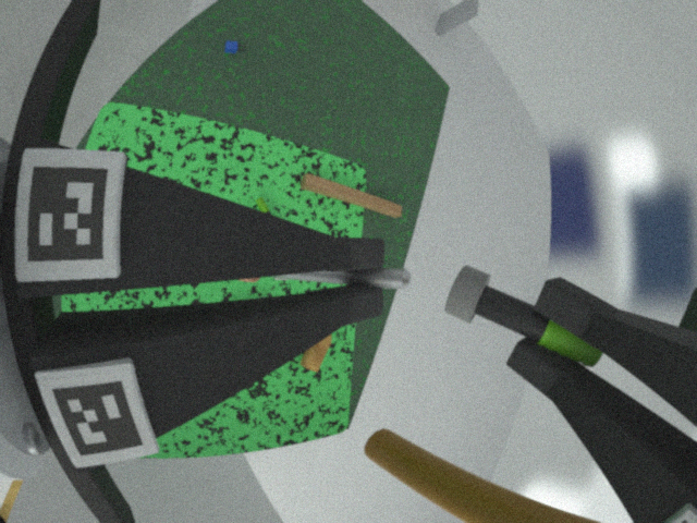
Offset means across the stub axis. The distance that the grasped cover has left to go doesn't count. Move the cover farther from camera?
No

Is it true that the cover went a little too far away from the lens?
Yes

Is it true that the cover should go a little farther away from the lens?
No

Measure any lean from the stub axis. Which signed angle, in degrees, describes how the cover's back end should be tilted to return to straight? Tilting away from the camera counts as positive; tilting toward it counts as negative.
+9°

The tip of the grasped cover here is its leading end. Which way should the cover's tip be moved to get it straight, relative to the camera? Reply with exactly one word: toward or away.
toward

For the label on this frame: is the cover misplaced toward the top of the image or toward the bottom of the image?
Bottom

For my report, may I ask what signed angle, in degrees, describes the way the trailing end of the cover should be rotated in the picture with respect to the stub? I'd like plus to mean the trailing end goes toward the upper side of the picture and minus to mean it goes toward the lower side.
+19°

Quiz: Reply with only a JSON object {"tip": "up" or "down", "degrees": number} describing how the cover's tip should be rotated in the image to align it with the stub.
{"tip": "down", "degrees": 19}
